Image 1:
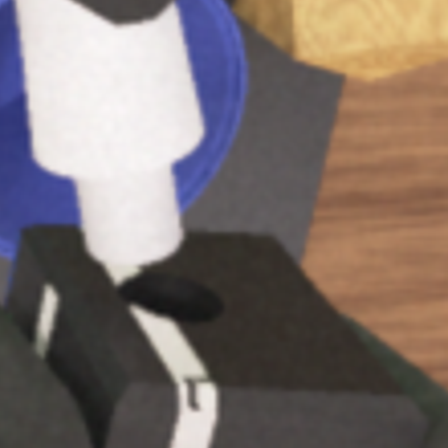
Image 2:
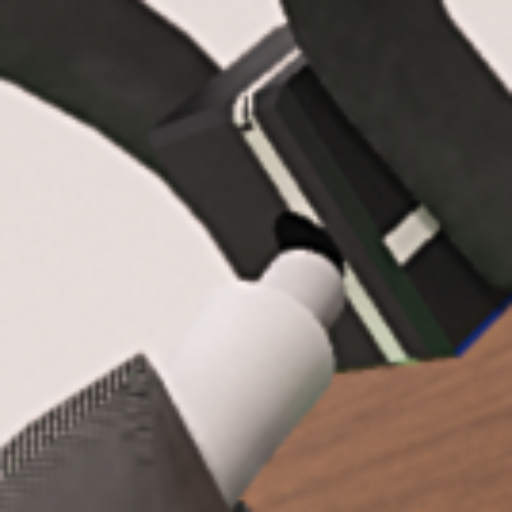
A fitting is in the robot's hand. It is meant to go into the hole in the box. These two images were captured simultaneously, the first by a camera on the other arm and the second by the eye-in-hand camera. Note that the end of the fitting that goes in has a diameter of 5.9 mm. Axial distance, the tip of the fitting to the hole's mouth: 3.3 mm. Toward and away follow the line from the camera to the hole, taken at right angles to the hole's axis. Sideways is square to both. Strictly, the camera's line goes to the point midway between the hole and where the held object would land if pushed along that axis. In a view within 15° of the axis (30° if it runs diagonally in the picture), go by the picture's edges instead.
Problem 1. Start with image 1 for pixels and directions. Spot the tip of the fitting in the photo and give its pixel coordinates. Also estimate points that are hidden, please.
[134, 243]
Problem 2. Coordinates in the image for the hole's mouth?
[170, 297]
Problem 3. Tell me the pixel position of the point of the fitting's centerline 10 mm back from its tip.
[111, 106]
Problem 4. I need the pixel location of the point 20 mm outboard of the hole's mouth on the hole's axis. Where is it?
[240, 11]
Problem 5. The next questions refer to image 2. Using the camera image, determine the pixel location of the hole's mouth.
[309, 250]
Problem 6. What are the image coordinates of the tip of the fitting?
[309, 284]
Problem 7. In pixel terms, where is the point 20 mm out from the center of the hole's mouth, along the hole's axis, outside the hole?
[120, 420]
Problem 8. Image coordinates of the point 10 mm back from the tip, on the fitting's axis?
[249, 366]
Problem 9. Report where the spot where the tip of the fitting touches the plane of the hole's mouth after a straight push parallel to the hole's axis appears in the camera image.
[338, 257]
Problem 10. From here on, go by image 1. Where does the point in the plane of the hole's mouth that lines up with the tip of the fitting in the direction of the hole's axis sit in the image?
[124, 287]
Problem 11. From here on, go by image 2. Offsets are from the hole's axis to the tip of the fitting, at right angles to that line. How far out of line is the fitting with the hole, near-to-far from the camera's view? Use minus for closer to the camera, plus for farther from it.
-2.3 mm
